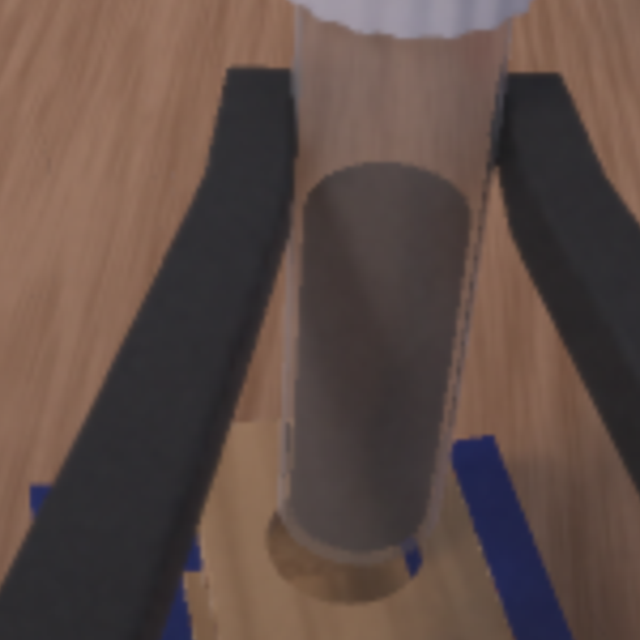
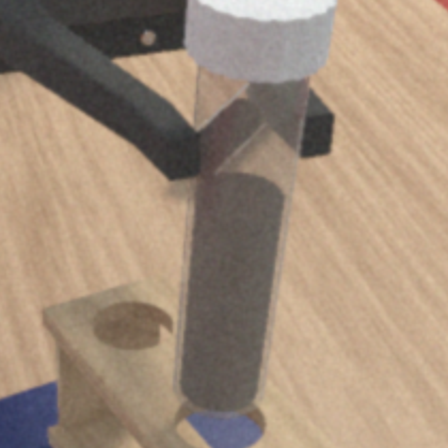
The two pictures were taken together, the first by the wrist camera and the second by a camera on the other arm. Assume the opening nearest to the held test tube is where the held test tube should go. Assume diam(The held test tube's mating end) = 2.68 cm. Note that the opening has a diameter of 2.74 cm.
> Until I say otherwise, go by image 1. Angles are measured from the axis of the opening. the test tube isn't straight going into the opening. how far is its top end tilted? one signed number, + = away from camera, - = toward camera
+2.3°
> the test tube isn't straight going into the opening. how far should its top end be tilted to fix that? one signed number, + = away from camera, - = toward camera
-2.3°
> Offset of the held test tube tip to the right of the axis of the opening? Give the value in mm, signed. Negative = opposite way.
1.2
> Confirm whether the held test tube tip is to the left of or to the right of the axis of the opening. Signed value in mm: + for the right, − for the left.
1.2
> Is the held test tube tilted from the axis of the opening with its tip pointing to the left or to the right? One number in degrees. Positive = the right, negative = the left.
1.5
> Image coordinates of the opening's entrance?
(346, 539)
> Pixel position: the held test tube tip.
(359, 504)
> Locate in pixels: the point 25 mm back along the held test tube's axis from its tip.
(368, 410)
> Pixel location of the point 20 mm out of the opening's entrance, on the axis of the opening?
(356, 475)
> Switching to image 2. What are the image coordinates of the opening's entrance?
(220, 421)
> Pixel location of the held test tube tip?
(218, 390)
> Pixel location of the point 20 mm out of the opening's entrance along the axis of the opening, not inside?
(223, 369)
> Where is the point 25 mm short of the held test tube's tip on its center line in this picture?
(225, 322)
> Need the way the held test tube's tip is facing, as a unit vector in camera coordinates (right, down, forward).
[-0.05, 0.78, 0.63]
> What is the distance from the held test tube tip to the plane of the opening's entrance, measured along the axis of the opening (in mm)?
12.1
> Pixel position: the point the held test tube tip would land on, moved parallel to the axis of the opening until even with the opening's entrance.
(216, 421)
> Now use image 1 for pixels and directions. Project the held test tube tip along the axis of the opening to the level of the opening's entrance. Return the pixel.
(353, 541)
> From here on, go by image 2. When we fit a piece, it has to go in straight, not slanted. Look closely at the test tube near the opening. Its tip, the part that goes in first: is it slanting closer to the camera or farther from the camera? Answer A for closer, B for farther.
B
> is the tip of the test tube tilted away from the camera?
yes
